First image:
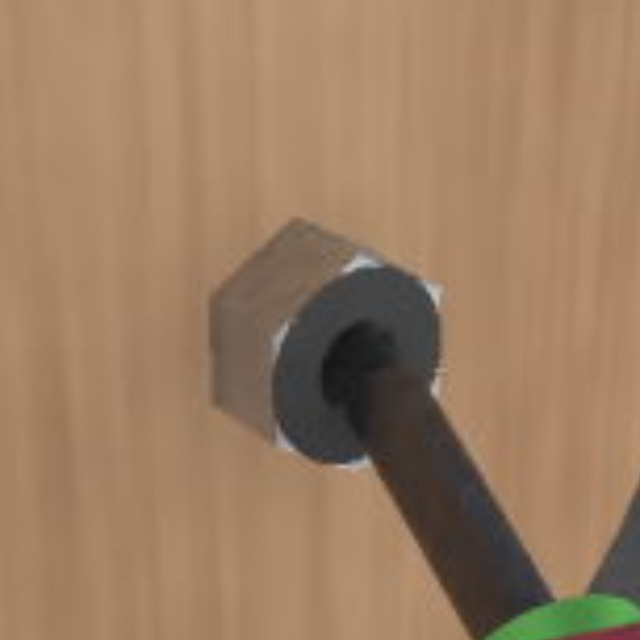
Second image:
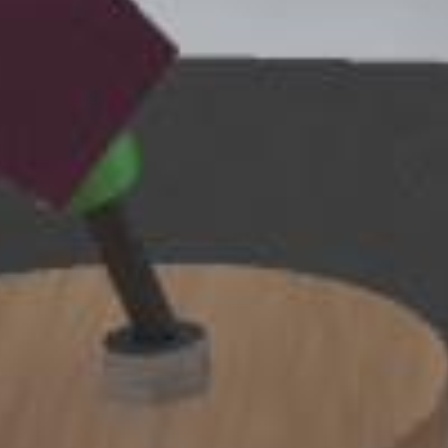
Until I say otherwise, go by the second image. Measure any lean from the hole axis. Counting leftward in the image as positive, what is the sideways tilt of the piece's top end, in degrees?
15.0°
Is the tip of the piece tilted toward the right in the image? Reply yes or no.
yes
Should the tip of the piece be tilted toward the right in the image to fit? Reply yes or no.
no
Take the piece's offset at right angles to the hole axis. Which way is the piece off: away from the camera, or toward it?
toward
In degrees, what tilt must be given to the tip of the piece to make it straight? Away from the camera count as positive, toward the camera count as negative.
-15.5°
